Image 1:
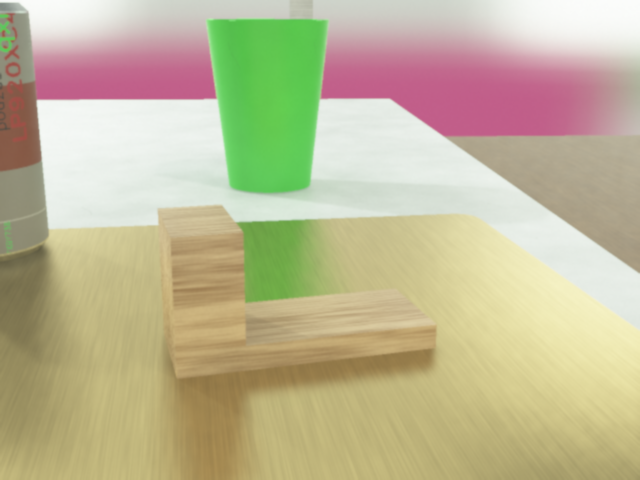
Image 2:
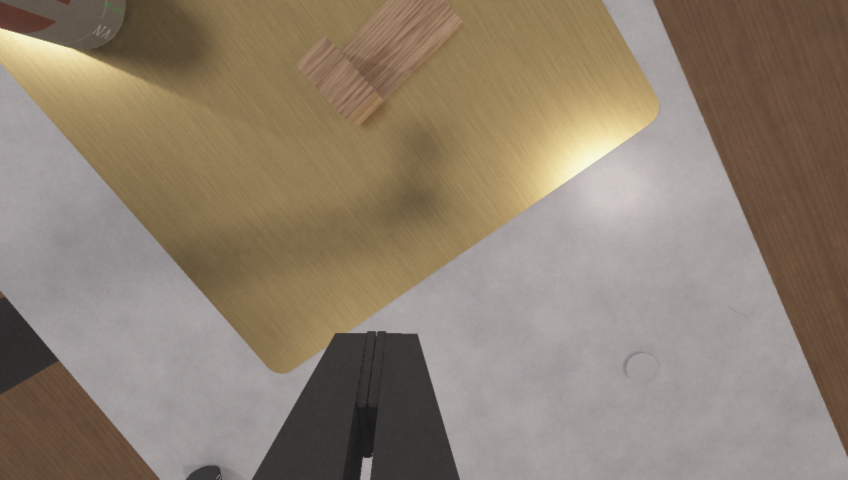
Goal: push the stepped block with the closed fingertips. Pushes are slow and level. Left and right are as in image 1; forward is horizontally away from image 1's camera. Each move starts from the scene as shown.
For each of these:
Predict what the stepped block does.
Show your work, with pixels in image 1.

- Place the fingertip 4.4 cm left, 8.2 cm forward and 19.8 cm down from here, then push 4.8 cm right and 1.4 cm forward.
Center of mass: (247, 301)
Path: (58, 334) to (204, 319)
Looking along the push, its line passes 0.1 cm left of the center of mass.
That leaves almost no lever to turn it.
Answer: It slides along with almost no turn.

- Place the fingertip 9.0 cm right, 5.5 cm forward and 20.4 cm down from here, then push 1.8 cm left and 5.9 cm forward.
Center of mass: (247, 301)
Path: (459, 385) to (386, 316)
Looking along the push, its line passes 5.4 cm right of the center of mass.
Pushing on the right turns it counterclockwise.
Answer: It slides, and turns counterclockwise by about 25° (seen from above).
